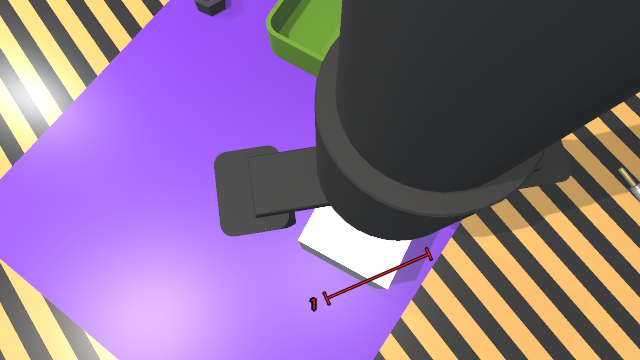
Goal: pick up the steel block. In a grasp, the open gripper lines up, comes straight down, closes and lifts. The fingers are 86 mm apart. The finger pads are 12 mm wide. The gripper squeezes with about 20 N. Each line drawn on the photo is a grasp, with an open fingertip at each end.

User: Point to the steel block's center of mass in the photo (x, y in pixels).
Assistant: (359, 228)

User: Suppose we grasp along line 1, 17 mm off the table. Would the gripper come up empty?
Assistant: Yes.
